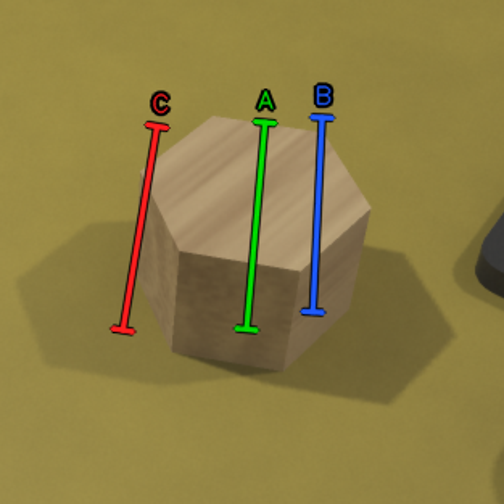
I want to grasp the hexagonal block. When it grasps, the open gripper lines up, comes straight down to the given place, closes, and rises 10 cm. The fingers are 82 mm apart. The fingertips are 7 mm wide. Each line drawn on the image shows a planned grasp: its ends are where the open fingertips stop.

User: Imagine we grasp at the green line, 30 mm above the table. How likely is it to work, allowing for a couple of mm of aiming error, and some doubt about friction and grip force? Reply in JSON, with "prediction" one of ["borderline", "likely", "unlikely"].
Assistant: {"prediction": "likely"}
